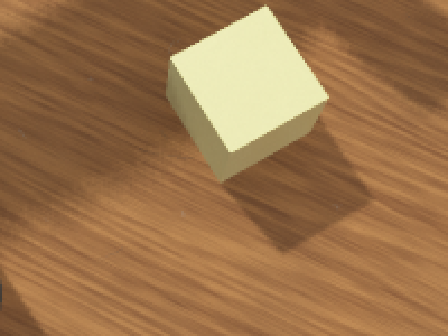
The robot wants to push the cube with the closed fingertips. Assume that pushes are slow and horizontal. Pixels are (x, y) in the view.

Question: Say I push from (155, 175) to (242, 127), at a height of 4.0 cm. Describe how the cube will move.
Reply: It slides, and turns counterclockwise by about 20° (seen from above).
